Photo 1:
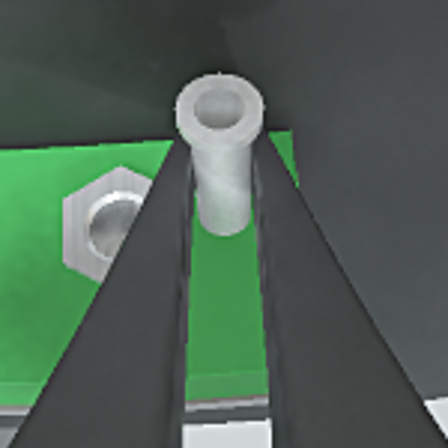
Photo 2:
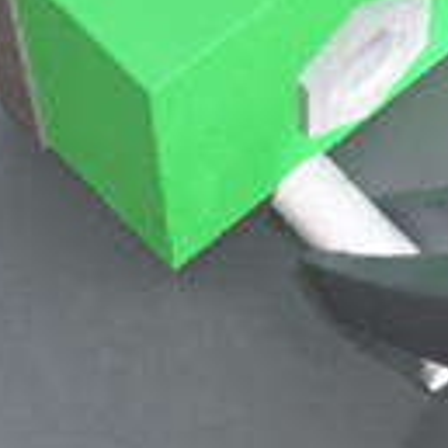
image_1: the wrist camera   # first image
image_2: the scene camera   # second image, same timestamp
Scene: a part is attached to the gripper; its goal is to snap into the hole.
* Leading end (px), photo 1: [224, 212]
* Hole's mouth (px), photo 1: [121, 227]
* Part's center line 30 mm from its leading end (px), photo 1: [219, 113]
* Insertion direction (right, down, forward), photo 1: [0.02, 0.58, 0.81]
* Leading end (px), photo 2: [298, 180]
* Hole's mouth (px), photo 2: [369, 67]
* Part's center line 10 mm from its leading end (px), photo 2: [351, 234]
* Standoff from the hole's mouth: 6.8 mm
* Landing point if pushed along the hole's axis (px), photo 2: [262, 146]
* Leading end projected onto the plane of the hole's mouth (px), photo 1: [224, 225]
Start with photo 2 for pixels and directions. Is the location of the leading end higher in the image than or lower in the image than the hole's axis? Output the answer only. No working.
Lower
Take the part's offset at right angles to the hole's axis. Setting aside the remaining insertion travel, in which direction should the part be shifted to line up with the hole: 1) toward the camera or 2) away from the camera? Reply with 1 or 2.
2
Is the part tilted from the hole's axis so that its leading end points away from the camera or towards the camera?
Towards
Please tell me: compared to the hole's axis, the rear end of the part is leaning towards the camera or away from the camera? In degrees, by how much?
Away, 6°
